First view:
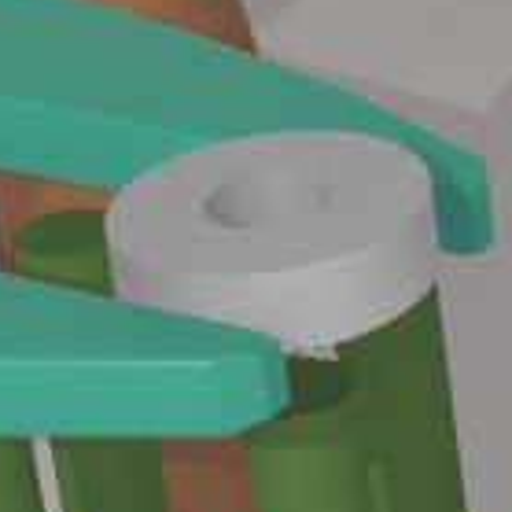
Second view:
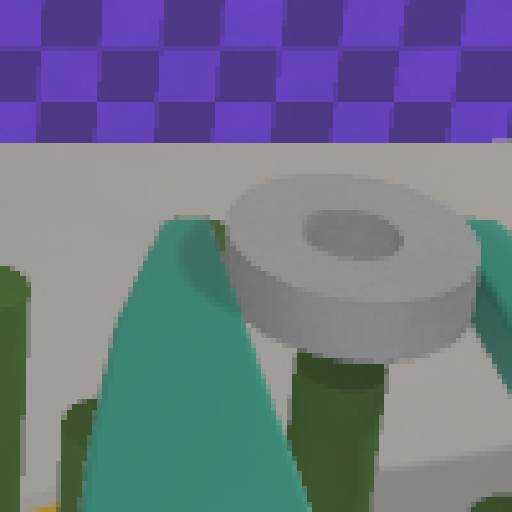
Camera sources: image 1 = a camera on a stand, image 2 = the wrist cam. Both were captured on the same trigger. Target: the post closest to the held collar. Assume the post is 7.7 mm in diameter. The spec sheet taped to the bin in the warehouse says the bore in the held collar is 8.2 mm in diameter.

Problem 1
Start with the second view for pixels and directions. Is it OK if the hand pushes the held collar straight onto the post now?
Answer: Yes. It's lined up and straight, so push it straight on.
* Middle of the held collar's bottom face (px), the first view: (280, 282)
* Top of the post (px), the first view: (295, 387)
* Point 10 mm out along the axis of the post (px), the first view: (274, 247)
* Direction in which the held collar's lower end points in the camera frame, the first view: [0.09, 0.91, 0.40]
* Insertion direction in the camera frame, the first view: [0.09, 0.91, 0.40]
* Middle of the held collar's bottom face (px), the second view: (344, 294)
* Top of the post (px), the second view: (341, 364)
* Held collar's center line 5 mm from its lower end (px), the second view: (351, 242)
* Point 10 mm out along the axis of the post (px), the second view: (353, 263)
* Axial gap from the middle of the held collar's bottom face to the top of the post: 7.3 mm
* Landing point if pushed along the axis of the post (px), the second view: (336, 367)
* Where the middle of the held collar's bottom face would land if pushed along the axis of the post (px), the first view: (295, 383)
